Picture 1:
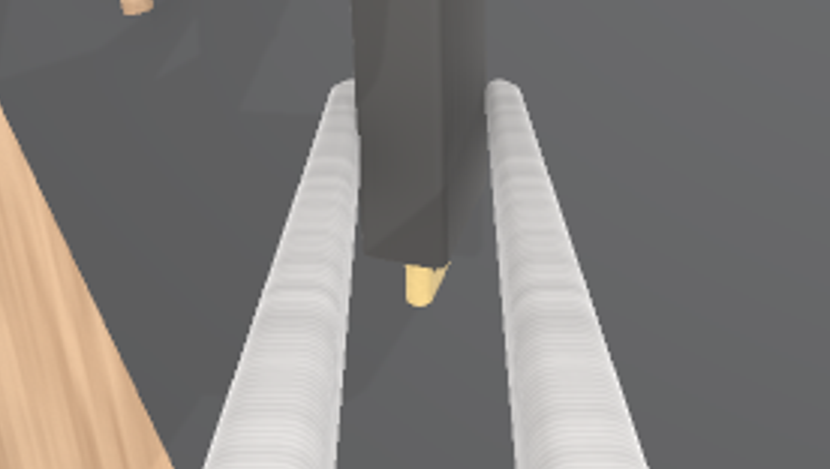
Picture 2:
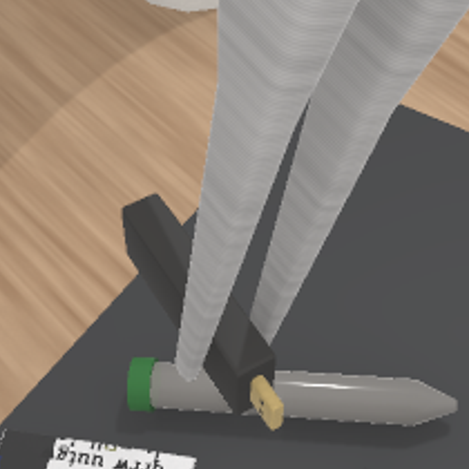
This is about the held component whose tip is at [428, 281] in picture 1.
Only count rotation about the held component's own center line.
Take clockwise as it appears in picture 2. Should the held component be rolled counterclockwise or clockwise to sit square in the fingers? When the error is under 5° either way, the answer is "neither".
Clockwise

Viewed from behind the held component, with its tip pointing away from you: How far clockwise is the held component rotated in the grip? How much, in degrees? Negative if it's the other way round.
+17.0

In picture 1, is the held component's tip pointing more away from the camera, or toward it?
Away

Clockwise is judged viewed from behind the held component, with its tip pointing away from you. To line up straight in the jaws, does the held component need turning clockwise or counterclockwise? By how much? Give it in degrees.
17.0° counterclockwise

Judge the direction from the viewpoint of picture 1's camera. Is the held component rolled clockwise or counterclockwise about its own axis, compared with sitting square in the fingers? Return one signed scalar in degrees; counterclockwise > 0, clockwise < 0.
-17.0
